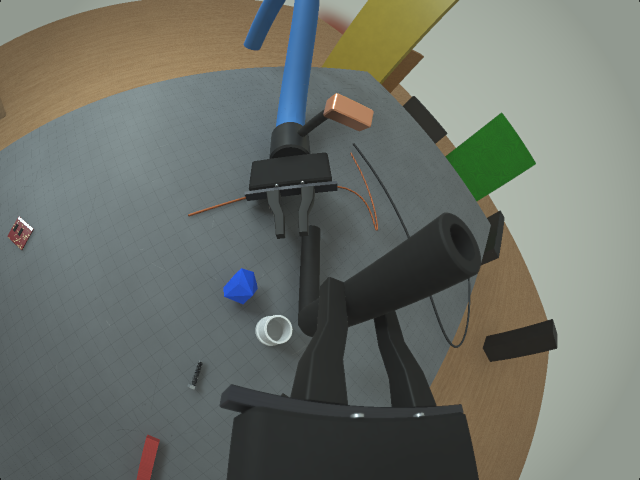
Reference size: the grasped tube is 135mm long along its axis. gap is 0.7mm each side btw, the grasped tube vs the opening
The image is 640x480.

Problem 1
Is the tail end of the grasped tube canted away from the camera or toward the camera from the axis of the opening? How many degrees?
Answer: toward, 1.4 degrees
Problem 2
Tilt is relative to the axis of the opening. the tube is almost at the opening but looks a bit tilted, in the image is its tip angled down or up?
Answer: its tip is angled down.
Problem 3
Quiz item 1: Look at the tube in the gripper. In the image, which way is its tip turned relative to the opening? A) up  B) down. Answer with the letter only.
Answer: B
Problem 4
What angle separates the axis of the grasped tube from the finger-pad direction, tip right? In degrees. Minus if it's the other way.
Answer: 3.4
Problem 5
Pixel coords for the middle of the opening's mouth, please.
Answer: [278, 329]
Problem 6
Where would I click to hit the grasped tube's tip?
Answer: [313, 320]
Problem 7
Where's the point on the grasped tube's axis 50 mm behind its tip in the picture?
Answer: [346, 305]
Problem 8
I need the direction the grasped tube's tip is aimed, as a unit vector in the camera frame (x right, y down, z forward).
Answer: [-0.43, 0.46, 0.78]
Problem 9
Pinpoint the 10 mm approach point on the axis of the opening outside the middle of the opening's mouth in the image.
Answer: [281, 328]
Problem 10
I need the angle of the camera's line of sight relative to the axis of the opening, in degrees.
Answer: 19.3 degrees
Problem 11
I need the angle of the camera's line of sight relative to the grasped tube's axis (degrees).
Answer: 26.4 degrees
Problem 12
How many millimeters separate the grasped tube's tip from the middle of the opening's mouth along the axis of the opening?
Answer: Can't tell exactly from this far: probably 82 to 110 mm. A closer look would help.
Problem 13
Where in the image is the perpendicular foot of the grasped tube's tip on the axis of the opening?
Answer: [314, 321]
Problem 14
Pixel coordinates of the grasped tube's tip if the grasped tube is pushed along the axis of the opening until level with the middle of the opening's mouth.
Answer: [278, 329]
